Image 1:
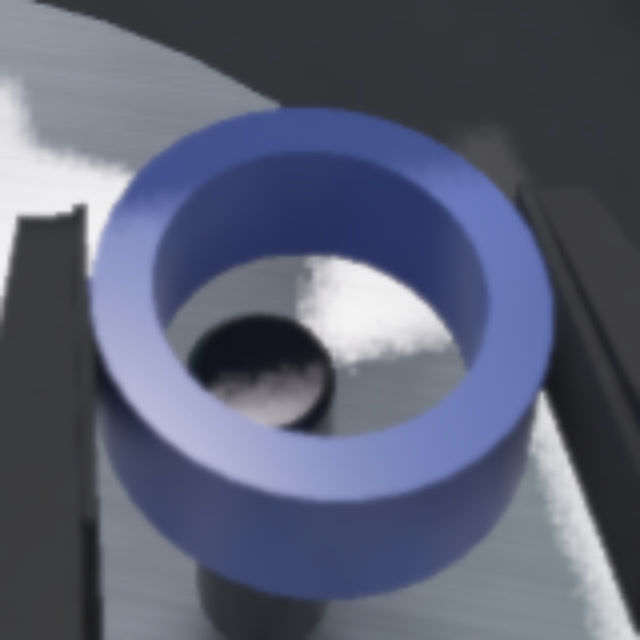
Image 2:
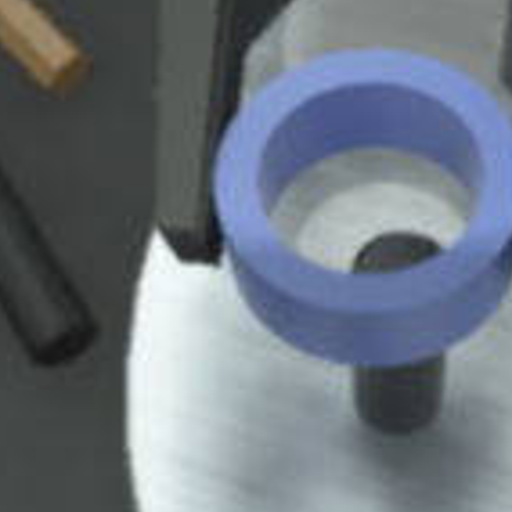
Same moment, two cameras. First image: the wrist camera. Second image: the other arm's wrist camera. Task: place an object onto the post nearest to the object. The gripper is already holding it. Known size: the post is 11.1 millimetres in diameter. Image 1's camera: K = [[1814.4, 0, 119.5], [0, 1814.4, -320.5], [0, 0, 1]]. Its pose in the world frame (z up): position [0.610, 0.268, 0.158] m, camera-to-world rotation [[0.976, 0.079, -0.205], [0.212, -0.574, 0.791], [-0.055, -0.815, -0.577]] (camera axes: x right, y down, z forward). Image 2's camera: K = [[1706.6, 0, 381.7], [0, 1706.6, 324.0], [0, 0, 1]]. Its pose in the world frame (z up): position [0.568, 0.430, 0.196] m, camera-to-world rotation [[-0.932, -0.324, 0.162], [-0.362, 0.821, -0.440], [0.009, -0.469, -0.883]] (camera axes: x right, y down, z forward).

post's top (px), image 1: [260, 369]
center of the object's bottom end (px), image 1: [311, 387]
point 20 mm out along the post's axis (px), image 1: [257, 190]
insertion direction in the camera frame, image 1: [0.05, 0.81, 0.58]
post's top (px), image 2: [402, 271]
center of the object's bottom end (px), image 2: [374, 237]
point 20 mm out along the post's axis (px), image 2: [407, 166]
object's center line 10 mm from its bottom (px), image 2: [371, 185]
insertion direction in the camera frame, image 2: [-0.01, 0.47, 0.88]
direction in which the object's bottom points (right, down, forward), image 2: [0.03, 0.47, 0.88]
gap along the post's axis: 1.6 mm
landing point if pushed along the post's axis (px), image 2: [374, 245]
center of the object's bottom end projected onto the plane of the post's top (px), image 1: [311, 401]

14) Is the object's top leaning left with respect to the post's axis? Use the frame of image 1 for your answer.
no

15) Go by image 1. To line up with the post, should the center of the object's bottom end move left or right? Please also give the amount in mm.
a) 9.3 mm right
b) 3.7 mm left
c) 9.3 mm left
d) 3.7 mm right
b

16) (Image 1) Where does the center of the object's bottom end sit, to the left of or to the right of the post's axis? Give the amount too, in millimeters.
right, 3.7 mm

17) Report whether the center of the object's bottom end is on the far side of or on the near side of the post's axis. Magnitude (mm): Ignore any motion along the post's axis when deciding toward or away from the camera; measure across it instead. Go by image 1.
near side, 2.4 mm

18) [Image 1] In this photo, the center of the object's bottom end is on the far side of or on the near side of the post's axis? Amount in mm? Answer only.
near side, 2.4 mm

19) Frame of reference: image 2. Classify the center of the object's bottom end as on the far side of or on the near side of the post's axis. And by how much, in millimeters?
far side, 3.1 mm

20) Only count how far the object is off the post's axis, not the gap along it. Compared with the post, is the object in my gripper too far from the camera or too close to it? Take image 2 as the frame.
It's too far from the camera.
